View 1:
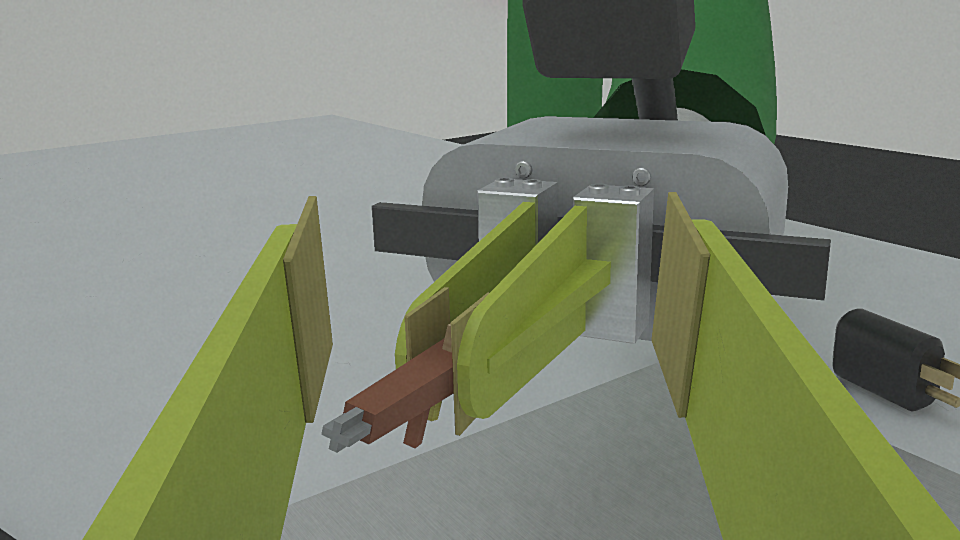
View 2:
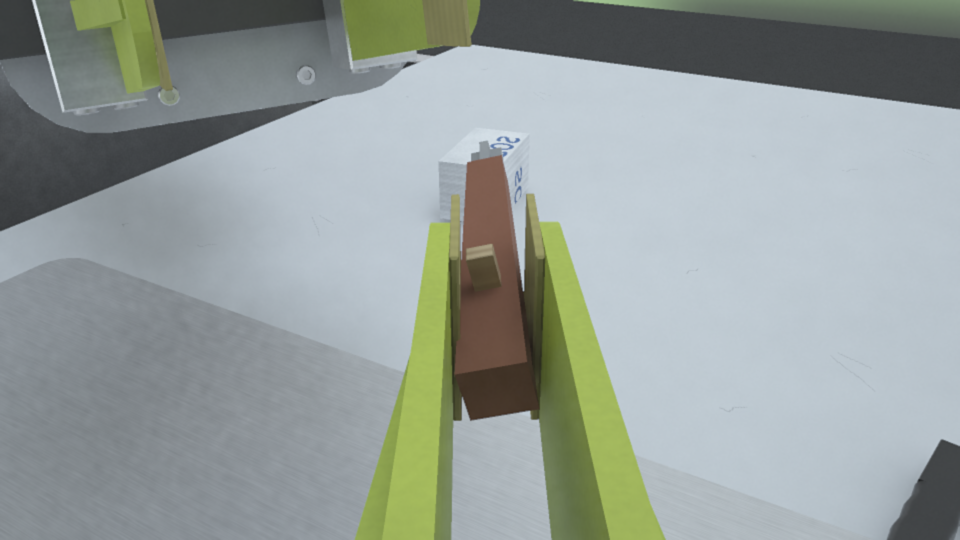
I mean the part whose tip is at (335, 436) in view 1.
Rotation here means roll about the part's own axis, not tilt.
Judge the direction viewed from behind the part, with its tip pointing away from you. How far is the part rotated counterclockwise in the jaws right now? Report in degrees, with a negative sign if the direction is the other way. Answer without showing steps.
13

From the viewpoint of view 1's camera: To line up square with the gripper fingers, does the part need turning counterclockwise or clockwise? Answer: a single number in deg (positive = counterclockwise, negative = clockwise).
13

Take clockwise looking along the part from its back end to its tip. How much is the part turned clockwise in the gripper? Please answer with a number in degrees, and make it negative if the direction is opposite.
-13

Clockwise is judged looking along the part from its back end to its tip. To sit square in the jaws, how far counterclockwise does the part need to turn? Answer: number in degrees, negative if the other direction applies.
-13
